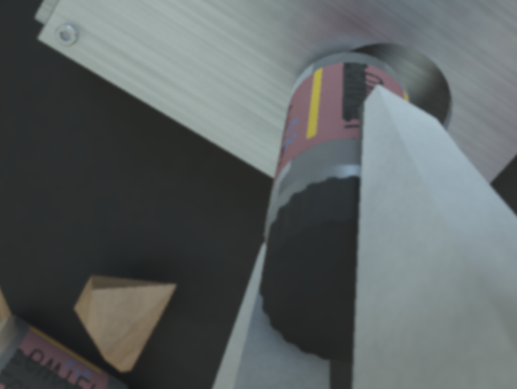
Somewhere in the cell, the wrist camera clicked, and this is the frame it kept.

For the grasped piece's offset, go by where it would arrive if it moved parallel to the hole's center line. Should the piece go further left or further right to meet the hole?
right

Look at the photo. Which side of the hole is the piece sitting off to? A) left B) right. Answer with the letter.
A

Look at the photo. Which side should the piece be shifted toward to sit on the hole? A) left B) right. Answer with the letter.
B

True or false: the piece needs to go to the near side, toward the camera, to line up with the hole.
False

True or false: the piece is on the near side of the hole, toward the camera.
True

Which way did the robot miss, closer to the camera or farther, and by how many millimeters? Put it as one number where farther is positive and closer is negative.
-2 mm
